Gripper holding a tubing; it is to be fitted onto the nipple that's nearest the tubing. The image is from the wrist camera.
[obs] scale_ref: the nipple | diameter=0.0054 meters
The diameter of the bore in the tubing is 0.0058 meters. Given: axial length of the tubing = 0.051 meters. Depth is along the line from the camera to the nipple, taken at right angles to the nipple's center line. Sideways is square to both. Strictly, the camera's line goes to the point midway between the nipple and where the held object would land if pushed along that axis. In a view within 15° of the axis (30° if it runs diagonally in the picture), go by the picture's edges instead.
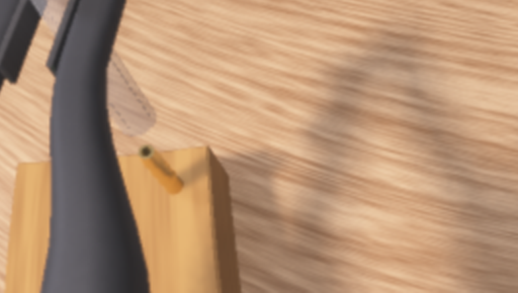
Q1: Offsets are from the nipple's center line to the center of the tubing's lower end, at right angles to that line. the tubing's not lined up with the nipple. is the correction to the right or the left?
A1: to the left
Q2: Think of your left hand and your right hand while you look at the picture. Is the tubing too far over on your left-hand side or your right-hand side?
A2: It's too far over on the right-hand side.
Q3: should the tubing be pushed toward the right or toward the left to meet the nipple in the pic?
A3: toward the left
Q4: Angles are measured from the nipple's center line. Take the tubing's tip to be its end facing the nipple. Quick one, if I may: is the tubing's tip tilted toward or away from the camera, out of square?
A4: Toward
